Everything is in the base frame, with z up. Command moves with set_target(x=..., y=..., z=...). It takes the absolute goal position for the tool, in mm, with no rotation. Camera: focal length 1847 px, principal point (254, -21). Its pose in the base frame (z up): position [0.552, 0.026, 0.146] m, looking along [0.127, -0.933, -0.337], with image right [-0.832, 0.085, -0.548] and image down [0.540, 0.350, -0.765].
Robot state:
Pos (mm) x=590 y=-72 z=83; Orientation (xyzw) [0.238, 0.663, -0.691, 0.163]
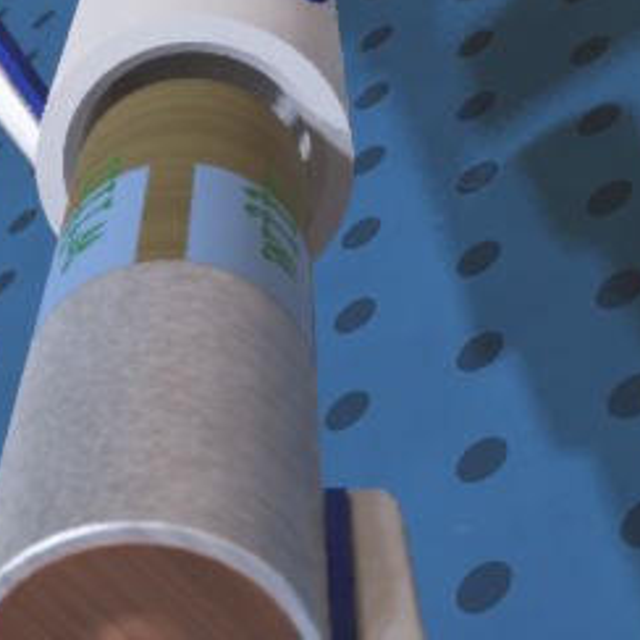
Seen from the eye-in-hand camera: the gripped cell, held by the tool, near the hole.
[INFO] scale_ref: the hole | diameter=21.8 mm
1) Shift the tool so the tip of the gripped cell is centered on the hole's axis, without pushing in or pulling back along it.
set_target(x=590, y=-72, z=83)

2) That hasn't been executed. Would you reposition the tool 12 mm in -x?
set_target(x=578, y=-72, z=83)
